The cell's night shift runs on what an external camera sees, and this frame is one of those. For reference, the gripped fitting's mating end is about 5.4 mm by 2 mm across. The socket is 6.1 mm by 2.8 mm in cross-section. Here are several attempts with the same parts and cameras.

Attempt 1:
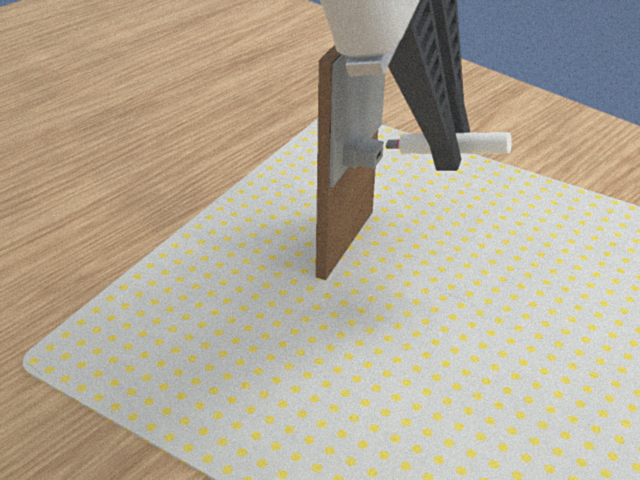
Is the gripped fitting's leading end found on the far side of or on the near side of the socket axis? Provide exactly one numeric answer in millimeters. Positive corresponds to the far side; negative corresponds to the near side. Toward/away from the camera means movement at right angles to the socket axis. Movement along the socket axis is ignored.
6
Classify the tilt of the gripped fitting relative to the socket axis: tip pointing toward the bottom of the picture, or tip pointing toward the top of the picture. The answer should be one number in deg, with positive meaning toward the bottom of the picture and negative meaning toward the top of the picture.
13
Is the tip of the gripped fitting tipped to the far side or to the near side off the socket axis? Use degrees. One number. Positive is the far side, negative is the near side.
6
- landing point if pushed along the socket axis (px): (384, 143)

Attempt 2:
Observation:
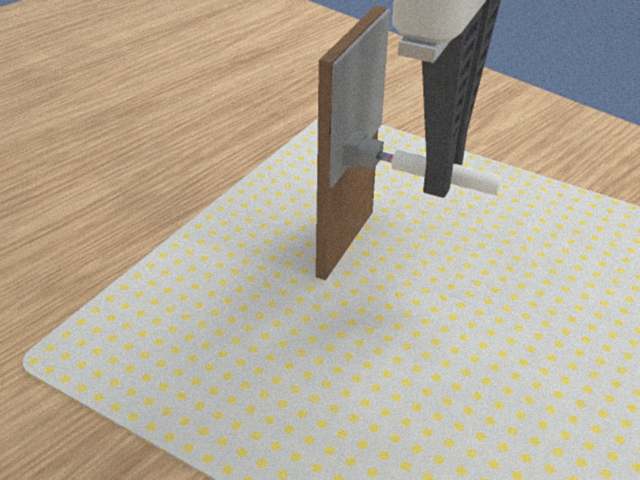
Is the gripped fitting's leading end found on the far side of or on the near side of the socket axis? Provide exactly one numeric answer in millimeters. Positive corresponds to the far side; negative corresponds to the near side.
0
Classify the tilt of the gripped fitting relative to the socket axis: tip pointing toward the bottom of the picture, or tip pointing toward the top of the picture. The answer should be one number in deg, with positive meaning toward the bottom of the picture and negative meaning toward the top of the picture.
0
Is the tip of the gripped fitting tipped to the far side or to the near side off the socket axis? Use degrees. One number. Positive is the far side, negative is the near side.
0
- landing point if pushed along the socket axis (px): (378, 155)

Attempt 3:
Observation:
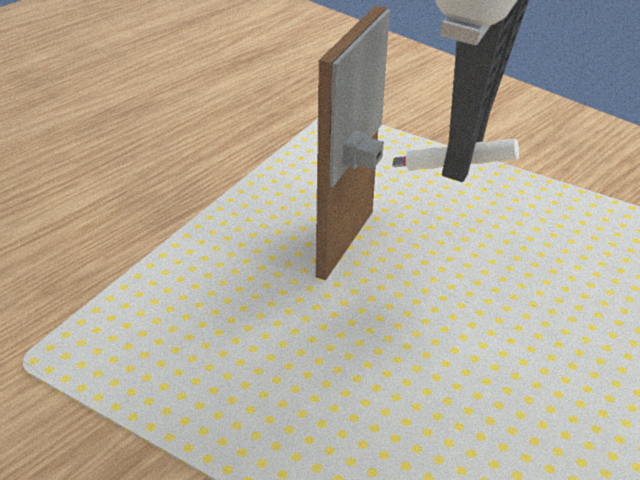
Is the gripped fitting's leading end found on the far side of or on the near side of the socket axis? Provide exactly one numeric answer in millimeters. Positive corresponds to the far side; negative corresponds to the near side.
4
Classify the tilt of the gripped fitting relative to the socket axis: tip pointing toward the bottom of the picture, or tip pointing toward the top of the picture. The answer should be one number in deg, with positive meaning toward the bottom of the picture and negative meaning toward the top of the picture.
19
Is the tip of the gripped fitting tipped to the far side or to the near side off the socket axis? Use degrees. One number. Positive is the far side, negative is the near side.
7
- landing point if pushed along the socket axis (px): (380, 159)

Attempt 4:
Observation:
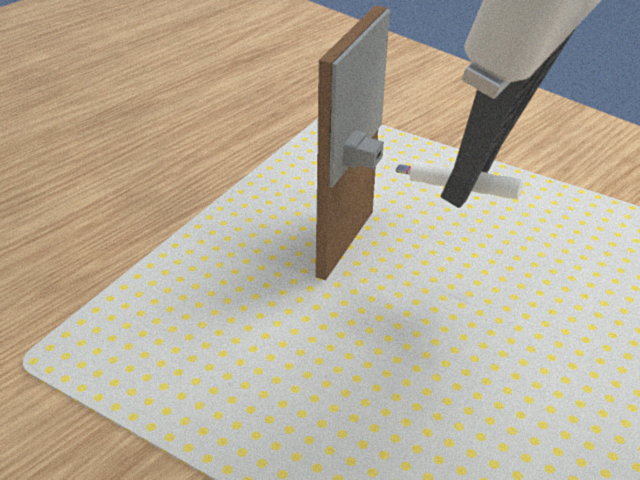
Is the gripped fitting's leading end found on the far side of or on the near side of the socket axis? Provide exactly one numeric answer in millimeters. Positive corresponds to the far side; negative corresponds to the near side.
3
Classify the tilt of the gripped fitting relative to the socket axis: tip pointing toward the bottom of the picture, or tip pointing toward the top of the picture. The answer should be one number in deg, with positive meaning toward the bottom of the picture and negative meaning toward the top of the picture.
4
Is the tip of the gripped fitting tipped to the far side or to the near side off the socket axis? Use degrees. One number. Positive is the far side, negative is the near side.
4
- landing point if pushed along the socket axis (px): (378, 163)

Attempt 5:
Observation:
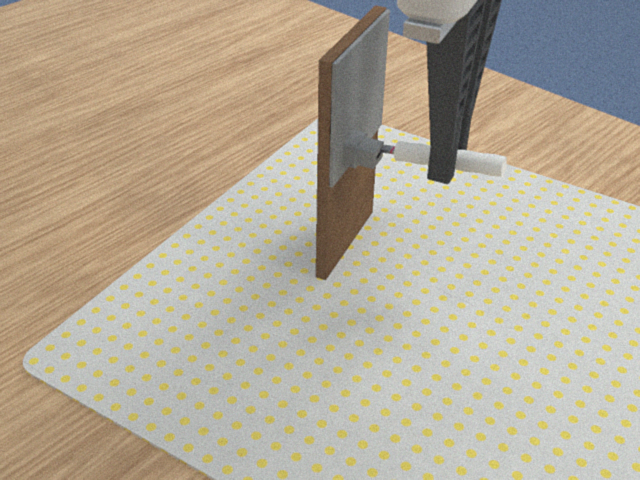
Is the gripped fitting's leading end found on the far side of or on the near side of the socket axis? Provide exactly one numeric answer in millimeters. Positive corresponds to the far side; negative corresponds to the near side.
1
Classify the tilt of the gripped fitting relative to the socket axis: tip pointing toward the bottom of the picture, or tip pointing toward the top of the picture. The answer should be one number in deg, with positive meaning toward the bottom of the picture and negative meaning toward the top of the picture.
5
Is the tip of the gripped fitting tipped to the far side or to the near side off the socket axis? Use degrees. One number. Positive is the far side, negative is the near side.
4
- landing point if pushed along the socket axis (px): (381, 148)
